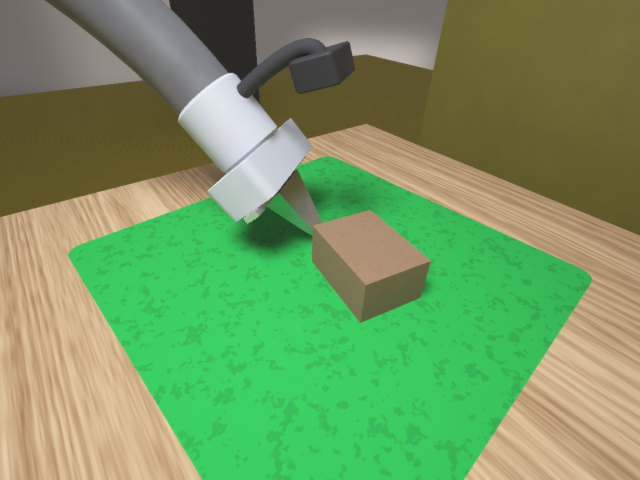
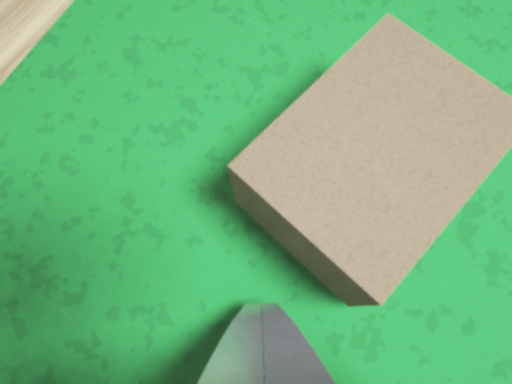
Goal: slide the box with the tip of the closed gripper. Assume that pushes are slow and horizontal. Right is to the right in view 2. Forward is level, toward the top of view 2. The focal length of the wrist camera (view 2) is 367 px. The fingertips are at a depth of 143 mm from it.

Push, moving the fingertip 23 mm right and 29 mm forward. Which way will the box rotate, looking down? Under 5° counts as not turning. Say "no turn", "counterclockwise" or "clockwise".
no turn

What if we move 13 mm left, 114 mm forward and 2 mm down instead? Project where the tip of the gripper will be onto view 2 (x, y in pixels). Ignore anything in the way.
(234, 65)

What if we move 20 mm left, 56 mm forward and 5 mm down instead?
(217, 178)
